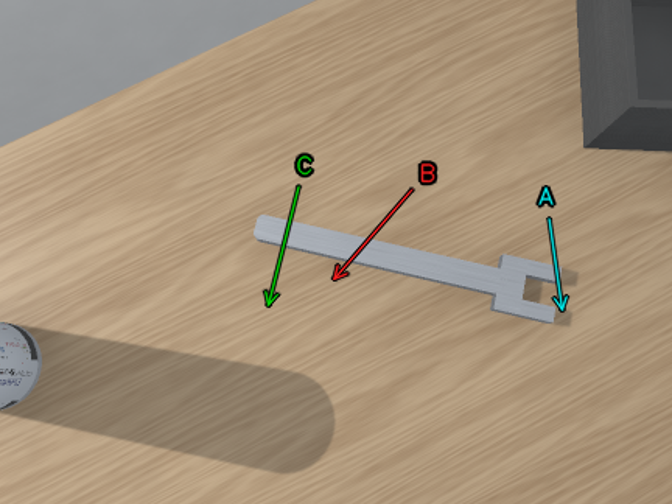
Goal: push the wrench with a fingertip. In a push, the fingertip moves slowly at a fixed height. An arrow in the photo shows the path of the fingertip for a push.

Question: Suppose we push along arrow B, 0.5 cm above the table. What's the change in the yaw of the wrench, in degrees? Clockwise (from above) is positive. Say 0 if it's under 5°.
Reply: -19
